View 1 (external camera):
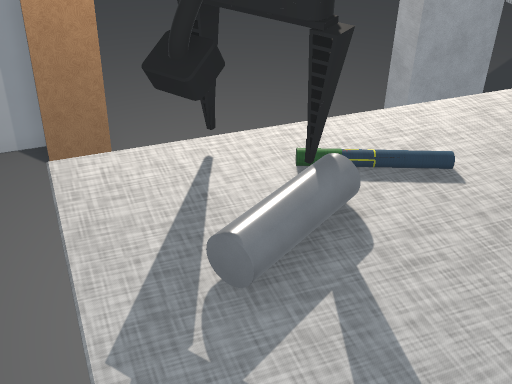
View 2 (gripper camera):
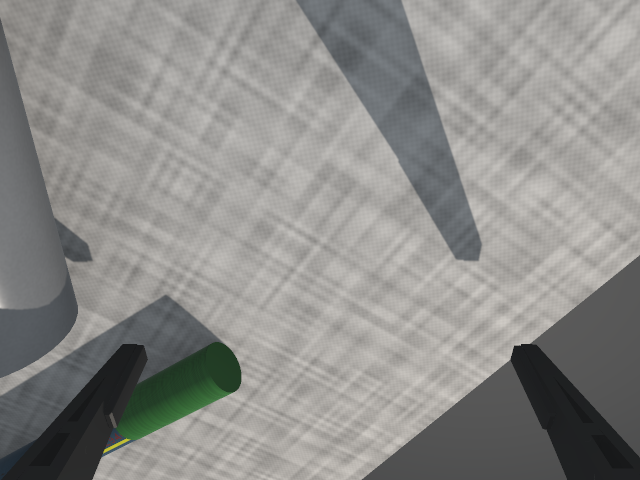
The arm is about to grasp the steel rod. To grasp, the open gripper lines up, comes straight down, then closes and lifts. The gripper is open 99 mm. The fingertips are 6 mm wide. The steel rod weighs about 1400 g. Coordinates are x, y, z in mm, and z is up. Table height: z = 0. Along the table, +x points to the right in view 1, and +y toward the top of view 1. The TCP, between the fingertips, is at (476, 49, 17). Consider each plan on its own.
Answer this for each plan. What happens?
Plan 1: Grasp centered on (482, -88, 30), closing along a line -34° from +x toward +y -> It slips out of the fingers as they lift.
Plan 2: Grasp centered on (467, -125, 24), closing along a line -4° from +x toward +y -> It slips out as the fingers close.
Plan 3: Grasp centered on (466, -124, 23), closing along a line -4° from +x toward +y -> It slips out as the fingers close.
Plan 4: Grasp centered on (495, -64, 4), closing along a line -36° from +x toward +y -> It's held firmly, and lifts cleanly.
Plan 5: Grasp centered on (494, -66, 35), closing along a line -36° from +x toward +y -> It slips out of the fingers as they lift.
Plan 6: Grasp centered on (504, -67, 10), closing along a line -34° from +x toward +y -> It's held firmly, and lifts cleanly.
